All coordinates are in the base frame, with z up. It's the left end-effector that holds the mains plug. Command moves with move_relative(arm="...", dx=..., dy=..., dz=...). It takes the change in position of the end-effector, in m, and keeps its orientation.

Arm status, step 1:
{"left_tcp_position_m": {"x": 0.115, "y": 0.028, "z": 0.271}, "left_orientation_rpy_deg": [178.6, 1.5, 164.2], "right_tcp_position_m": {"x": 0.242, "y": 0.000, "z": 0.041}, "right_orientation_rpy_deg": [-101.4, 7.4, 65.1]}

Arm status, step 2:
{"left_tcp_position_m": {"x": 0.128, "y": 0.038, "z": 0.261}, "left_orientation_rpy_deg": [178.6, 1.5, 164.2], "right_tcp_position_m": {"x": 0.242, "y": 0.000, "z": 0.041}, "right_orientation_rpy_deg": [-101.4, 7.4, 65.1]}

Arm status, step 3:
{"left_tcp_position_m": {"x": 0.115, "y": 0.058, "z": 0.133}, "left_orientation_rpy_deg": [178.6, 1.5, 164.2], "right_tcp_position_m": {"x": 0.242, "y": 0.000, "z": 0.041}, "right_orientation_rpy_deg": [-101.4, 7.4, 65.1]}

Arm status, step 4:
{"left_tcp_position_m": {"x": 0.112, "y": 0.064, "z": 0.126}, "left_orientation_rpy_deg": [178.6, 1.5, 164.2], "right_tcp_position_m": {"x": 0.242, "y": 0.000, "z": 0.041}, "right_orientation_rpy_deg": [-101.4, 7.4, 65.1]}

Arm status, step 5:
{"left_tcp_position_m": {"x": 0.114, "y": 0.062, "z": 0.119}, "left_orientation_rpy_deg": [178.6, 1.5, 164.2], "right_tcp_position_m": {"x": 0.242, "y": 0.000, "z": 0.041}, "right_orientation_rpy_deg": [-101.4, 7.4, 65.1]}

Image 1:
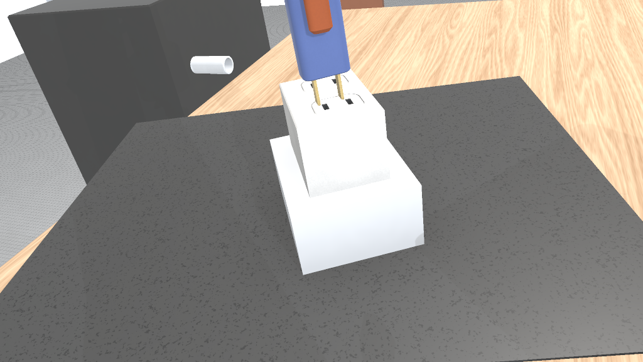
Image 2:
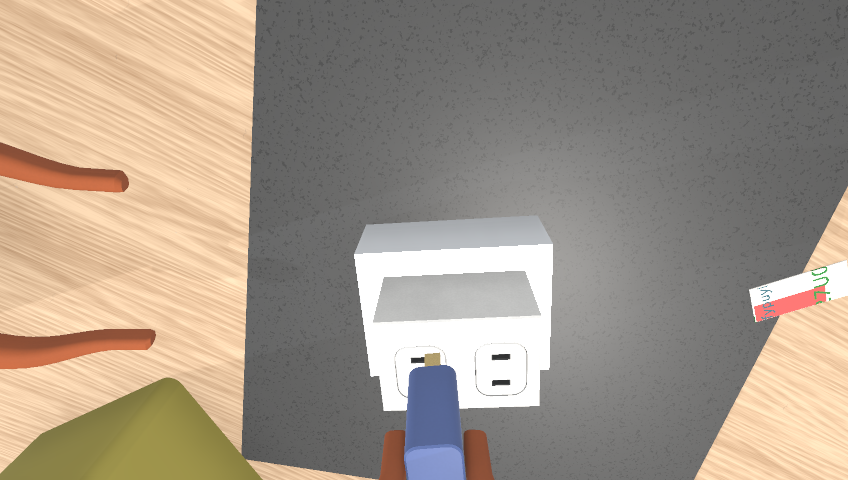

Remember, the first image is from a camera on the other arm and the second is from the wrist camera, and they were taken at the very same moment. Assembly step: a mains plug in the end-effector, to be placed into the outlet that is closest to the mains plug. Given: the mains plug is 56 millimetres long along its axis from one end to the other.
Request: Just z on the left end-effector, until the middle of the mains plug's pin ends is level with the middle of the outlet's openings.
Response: move_relative(arm="left", dx=0.000, dy=0.000, dz=0.000)
